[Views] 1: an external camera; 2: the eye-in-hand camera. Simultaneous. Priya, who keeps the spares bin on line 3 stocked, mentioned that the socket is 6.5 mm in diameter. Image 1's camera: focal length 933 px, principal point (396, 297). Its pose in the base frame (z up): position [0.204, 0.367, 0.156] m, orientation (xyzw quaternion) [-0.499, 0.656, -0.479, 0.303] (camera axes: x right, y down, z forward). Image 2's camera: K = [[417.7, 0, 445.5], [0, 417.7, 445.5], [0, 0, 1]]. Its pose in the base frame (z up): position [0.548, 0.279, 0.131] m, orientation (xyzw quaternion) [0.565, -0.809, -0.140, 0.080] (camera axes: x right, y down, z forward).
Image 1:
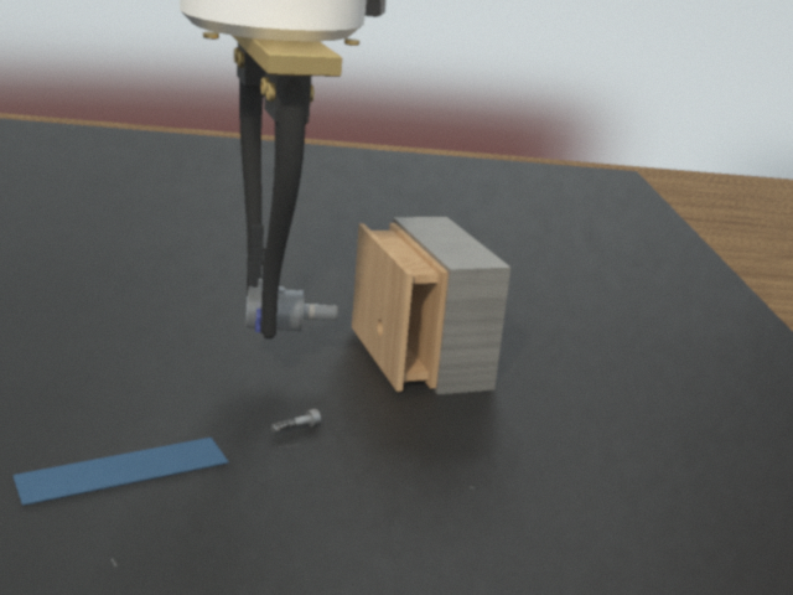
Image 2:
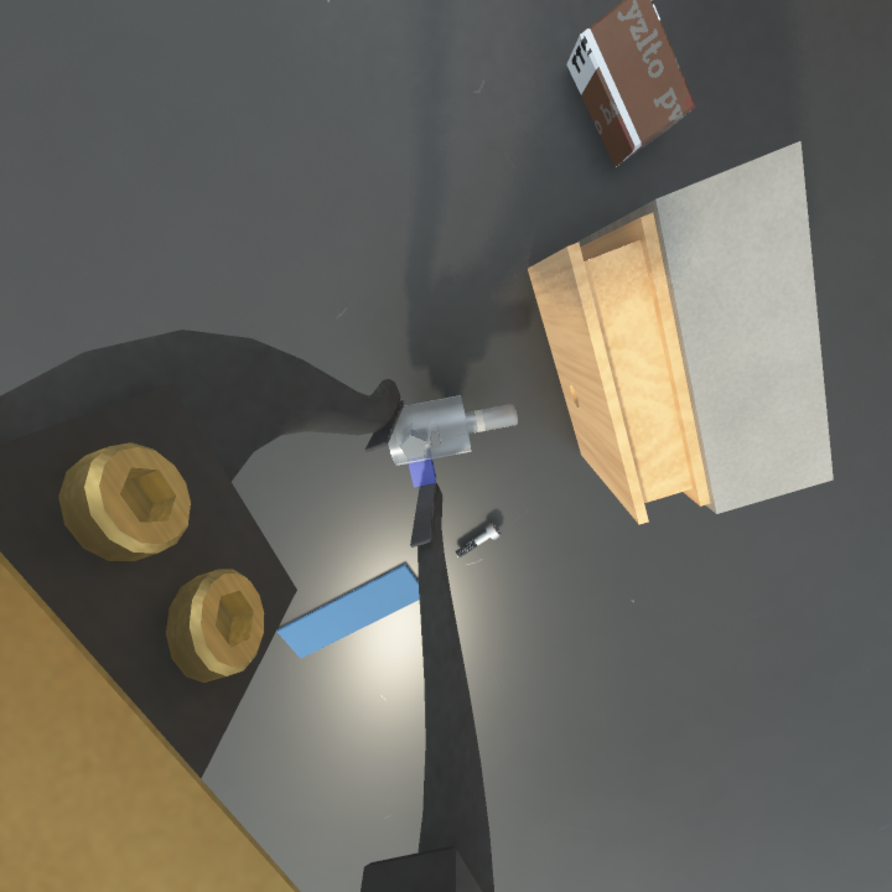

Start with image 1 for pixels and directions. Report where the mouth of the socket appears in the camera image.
(380, 327)
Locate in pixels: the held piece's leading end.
(336, 313)
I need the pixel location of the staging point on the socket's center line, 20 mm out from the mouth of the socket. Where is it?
(329, 330)
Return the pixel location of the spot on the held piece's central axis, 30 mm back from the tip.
(256, 308)
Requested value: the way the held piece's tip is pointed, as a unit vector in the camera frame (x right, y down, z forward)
[0.98, 0.07, 0.19]
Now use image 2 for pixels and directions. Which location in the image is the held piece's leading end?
(515, 414)
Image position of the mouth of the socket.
(574, 396)
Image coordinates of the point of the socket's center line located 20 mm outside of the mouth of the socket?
(504, 420)
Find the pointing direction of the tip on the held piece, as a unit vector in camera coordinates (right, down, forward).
[0.98, -0.18, -0.03]
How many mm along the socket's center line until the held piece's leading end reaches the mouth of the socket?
16.9 mm
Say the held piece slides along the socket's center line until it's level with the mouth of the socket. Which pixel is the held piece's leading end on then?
(577, 392)
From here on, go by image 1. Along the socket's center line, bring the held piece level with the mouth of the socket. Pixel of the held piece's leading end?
(379, 311)
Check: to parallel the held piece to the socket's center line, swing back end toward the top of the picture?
No
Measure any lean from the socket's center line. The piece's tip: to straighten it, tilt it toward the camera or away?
Away, by 7.8°.
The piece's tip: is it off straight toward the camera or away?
Toward, by 7.8°.
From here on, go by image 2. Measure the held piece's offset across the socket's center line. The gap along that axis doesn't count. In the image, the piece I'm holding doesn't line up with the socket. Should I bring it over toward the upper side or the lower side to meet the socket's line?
lower
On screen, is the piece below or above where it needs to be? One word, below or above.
above
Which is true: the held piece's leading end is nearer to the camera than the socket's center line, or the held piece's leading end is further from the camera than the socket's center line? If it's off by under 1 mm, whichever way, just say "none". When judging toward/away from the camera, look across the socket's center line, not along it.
Nearer
